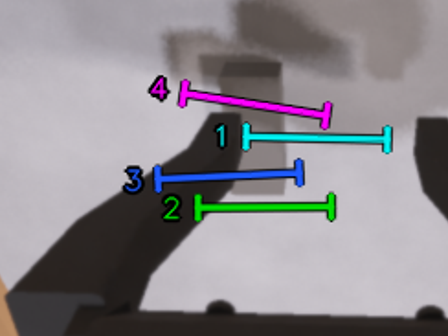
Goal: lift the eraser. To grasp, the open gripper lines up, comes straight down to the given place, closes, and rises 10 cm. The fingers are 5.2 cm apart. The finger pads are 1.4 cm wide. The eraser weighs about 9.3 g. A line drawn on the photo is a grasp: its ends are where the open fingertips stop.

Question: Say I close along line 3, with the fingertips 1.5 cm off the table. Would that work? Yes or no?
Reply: No
